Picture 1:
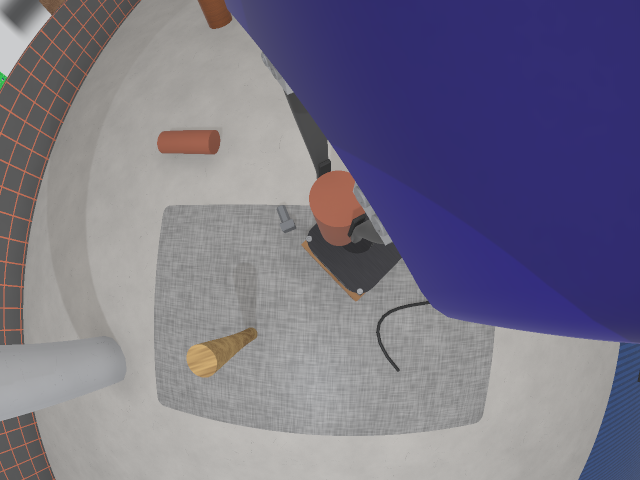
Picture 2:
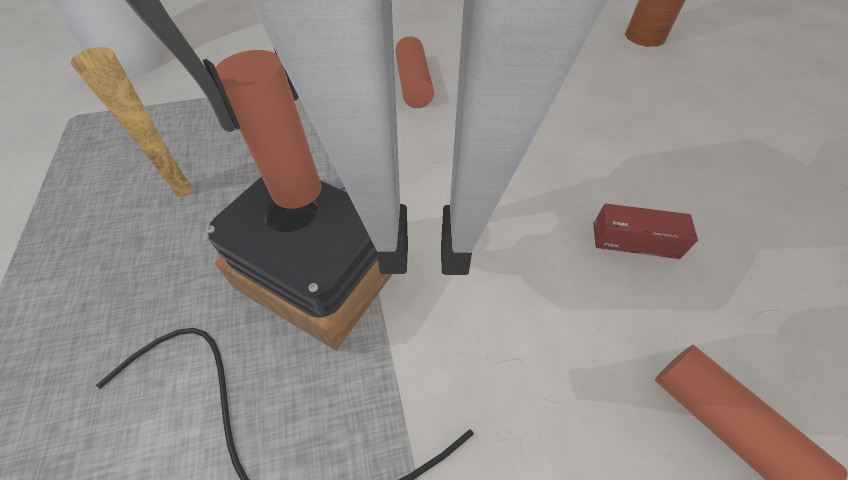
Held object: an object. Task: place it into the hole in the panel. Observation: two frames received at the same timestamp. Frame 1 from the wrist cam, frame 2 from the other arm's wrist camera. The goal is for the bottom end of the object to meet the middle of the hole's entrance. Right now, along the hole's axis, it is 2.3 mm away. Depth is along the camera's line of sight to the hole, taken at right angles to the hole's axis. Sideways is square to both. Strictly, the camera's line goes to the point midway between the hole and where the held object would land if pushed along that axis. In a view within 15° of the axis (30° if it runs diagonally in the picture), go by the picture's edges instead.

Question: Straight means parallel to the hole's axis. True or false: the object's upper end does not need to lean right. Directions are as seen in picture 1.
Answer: false
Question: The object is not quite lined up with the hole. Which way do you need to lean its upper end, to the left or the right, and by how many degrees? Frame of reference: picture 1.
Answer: To the right, 2°
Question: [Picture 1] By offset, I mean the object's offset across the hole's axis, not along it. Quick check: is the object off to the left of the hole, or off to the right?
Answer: It's off to the left.
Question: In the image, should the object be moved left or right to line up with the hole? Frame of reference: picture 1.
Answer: Right
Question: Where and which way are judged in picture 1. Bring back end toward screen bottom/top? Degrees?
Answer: Toward screen top, 2°
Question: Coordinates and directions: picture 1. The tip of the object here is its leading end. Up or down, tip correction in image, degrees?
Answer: Down 2°
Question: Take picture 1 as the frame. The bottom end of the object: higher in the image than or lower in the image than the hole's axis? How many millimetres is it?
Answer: higher, 5.7 mm
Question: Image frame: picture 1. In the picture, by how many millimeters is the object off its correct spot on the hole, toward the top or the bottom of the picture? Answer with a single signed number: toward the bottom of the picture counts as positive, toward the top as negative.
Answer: -5.7 mm
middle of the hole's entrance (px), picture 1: x=356, y=234
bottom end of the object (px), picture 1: x=339, y=227
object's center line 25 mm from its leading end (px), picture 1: x=339, y=220
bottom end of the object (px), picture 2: x=296, y=189
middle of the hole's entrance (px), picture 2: x=290, y=211
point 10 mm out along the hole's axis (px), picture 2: x=286, y=200
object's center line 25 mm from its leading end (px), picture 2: x=284, y=160
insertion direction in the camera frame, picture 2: [0.00, 0.58, 0.81]
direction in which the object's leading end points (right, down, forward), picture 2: [0.03, 0.60, 0.80]
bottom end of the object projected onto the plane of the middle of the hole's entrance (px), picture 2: x=297, y=192
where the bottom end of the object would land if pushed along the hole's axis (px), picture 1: x=339, y=227
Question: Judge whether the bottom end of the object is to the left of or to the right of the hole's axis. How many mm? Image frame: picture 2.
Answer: right, 7.9 mm
